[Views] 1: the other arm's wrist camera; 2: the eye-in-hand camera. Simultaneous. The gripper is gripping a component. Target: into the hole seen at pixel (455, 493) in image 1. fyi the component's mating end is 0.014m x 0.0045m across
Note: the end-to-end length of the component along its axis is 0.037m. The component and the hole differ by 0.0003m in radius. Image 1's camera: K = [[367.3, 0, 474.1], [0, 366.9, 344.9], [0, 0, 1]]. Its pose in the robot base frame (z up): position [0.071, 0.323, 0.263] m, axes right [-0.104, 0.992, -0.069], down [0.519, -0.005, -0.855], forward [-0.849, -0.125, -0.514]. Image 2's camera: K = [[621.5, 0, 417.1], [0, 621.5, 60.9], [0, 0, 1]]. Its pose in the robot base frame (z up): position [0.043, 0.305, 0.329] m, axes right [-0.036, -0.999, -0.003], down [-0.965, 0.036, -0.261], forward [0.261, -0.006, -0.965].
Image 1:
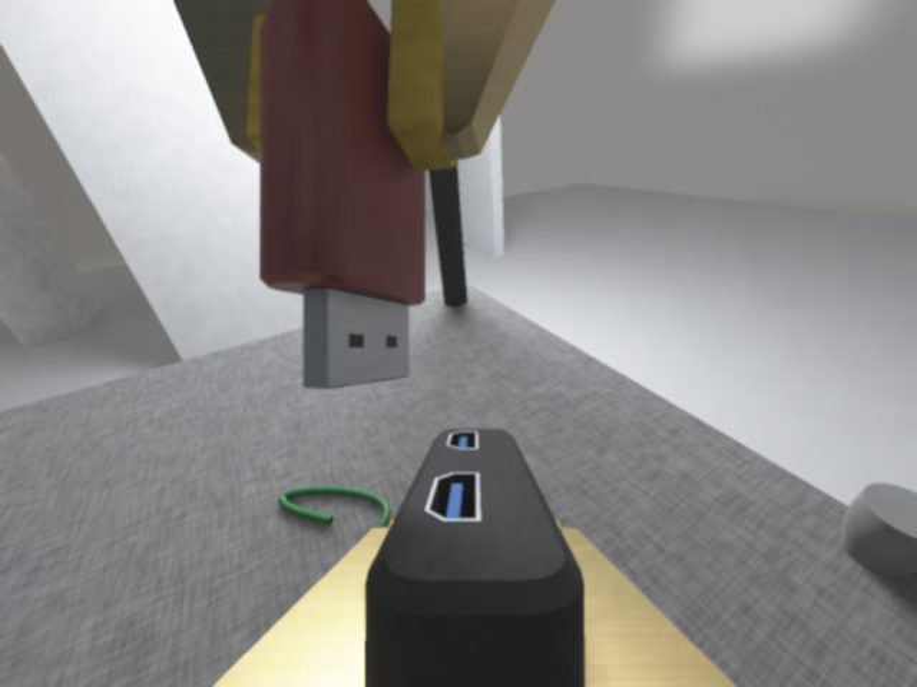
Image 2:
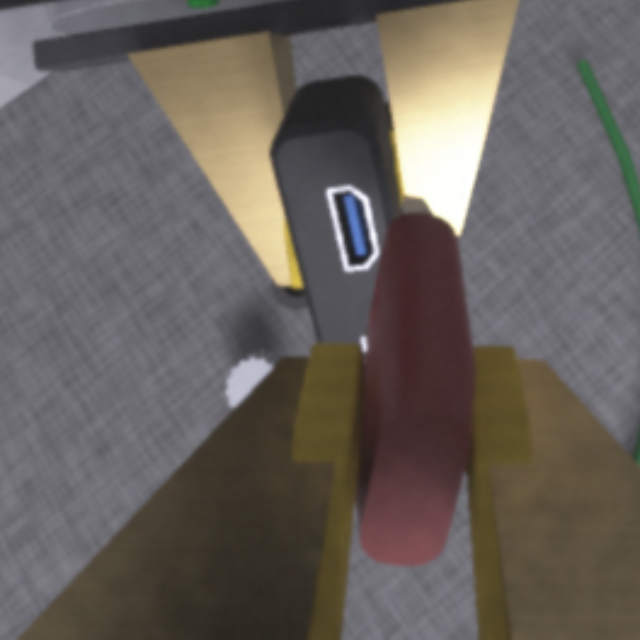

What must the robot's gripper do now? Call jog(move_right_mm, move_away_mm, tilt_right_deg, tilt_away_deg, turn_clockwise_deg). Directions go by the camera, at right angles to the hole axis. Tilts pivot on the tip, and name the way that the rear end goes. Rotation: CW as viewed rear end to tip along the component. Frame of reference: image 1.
jog(10.9, 3.5, 0, 2, -19)

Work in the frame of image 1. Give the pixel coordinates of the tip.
(357, 381)

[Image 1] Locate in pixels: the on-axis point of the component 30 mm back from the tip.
(357, 100)

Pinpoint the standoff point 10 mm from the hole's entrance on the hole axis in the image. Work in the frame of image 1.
(455, 408)

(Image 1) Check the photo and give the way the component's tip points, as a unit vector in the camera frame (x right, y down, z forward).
[0.00, 1.00, -0.01]

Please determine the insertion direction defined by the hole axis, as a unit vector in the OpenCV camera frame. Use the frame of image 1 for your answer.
[0.00, 1.00, -0.04]

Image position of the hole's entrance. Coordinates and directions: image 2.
(354, 228)

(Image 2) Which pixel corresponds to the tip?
(411, 240)

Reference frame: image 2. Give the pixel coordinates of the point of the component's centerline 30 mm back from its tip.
(413, 423)

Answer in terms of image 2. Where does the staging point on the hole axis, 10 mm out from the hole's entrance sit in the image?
(349, 267)

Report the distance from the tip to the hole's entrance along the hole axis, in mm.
14 mm

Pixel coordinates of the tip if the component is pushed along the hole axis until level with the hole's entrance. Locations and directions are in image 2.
(411, 190)

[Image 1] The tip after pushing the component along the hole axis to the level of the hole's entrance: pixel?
(355, 511)
